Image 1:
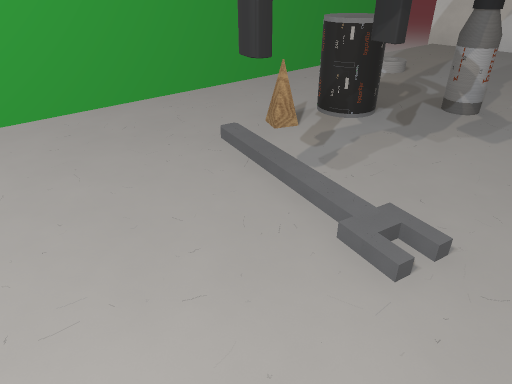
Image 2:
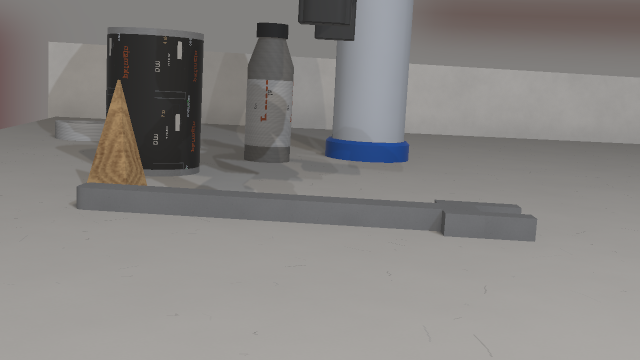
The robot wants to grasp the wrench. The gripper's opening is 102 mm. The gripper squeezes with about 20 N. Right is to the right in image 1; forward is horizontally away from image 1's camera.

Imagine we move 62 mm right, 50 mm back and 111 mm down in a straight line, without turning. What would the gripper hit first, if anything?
The wrench
